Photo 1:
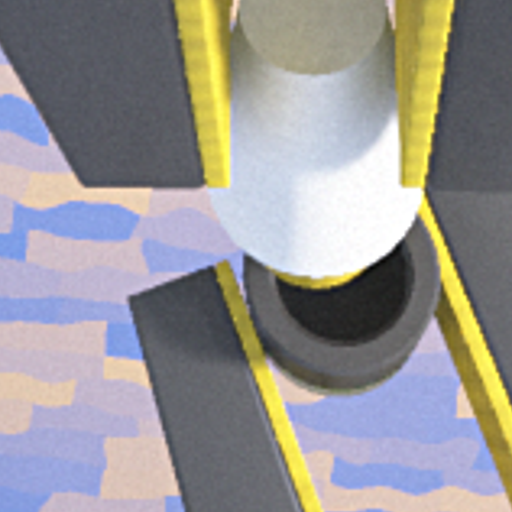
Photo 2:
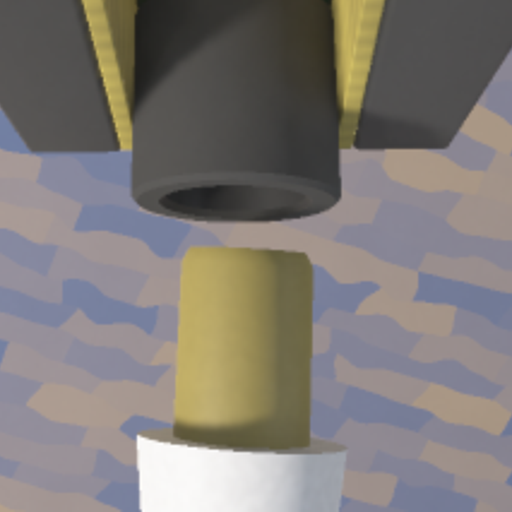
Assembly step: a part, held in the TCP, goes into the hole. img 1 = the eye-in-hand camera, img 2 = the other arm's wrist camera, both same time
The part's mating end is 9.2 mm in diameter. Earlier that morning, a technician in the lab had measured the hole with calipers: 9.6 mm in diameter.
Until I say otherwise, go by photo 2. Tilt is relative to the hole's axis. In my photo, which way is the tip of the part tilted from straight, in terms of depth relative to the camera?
Toward the camera

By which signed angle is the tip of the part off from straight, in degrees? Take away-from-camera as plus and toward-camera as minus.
-8°

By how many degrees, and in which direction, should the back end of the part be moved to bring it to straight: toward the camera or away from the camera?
8°, toward the camera

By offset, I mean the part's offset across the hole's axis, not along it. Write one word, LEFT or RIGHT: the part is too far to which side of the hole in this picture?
RIGHT

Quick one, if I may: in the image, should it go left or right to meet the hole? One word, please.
left

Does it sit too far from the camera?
Yes.

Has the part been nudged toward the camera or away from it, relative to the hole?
Away from it

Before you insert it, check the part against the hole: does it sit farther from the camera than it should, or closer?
Farther

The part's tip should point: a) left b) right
a

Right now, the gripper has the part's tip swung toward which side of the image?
Right
